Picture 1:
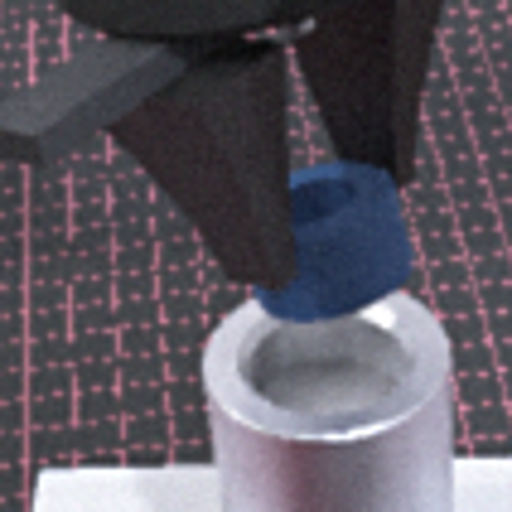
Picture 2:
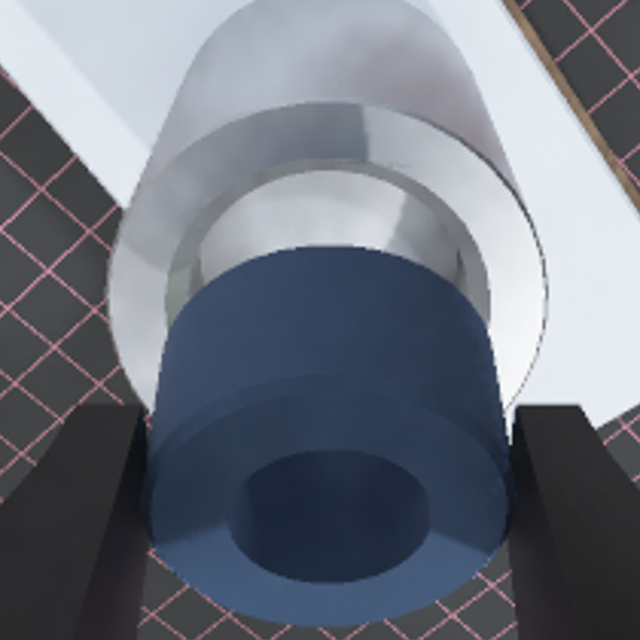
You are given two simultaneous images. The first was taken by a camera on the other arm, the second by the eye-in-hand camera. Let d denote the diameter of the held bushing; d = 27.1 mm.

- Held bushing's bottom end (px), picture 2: [329, 376]
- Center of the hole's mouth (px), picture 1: [326, 354]
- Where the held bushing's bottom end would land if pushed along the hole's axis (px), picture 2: [330, 281]
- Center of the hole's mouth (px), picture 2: [329, 311]
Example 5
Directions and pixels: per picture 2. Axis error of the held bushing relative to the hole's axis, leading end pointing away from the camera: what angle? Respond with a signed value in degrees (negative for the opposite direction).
-14
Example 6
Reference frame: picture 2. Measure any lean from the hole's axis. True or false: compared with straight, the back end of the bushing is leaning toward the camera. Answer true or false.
false
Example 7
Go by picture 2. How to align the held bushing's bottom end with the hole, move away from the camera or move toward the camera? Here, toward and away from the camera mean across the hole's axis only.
Away
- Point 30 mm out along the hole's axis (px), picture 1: [315, 213]
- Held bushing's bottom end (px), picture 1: [334, 277]
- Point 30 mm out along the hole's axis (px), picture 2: [327, 495]
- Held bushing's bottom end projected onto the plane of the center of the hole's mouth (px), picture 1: [341, 361]
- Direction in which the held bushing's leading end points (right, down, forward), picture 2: [-0.05, -0.60, 0.80]
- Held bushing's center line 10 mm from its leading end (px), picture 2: [330, 469]
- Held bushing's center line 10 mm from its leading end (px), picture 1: [319, 226]
